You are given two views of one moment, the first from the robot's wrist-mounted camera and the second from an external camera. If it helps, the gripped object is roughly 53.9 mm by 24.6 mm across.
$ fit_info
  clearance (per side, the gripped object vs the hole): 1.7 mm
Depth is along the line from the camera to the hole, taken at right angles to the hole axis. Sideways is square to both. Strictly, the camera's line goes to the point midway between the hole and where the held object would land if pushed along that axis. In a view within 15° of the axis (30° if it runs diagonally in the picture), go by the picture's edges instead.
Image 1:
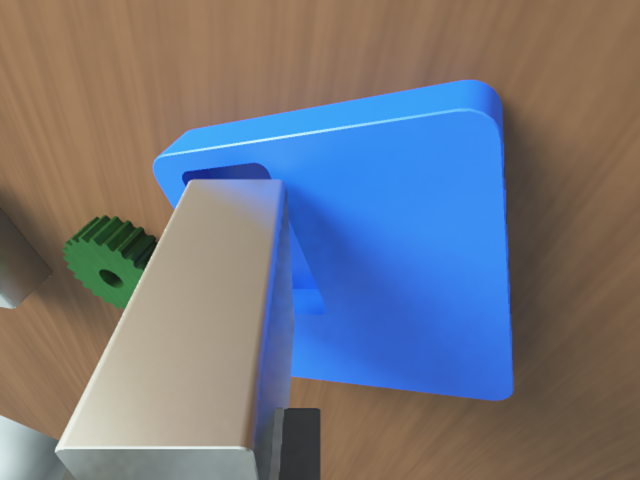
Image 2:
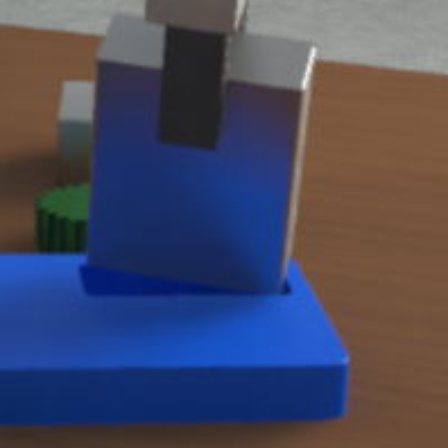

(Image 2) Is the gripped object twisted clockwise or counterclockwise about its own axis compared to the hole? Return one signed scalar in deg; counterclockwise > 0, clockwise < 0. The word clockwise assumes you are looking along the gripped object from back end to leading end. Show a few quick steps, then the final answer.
Across its leading end, its midline runs from (94, 240) to (286, 271)
Matched to the hole, that would run from (92, 257) to (286, 253)
So it's rolled about 17° clockwise
=> -17
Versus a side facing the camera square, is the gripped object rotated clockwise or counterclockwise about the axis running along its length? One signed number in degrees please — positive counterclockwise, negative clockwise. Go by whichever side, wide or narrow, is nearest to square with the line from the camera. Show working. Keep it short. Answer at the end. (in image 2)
Across its leading end, its midline runs from (94, 240) to (286, 271)
Square to the camera, that would run from (92, 247) to (287, 263)
So it's rolled about 8° clockwise
=> -8
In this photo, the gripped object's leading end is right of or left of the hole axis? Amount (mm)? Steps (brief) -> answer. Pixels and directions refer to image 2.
Leading end at (189, 255), hole at (184, 279)
Gap along the axis ≈ 6.9 mm
Pushed straight in, it lands at (188, 279)
Its miss has a component of 4.8 px right
Scale that way ≈ 3.62 px/mm
Offset = 4.8 / 3.62 = 1.3 mm
=> Right, 1.3 mm
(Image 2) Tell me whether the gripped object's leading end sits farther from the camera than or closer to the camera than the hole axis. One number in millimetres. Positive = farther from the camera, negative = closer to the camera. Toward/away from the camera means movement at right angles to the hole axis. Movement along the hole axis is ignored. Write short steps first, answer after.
Image 2: leading end at (189, 255), hole at (184, 279)
Image 1: leading end at (248, 262), hole at (259, 249)
Let g be the gap along the axis, d the offset away from image 2's camera, and s the offset to the right in image 2
s ≈ 1.3 mm
In image 2 it looks 6.6 mm out along the axis: 0.95 g + 0.32 d = 6.6
In image 1 it looks -1.0 mm across the axis (right is positive): -0.8 d - 0.6 s = -1.0
Solving: g = 6.9 mm, d = 0.3 mm
=> 0.3
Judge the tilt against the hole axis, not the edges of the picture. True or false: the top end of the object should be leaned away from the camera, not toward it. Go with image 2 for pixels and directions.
True
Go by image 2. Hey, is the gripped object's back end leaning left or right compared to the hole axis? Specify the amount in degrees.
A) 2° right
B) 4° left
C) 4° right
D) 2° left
A
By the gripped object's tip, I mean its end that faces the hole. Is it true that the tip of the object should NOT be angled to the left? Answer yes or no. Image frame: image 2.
yes
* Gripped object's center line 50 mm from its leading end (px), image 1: (212, 433)
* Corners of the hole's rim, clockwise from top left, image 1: (177, 172), (264, 161), (329, 315), (256, 311)
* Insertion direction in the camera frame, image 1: [0.30, -0.64, 0.70]
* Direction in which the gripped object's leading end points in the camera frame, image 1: [0.00, -0.61, 0.79]
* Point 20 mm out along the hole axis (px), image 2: (186, 209)
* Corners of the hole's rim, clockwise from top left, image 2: (76, 263), (277, 262), (294, 294), (85, 296)
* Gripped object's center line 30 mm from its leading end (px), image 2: (197, 165)
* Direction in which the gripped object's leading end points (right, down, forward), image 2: [-0.07, 0.80, 0.59]
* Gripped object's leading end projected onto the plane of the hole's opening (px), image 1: (258, 246)
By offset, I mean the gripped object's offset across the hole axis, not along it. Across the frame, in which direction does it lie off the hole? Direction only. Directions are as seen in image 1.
left
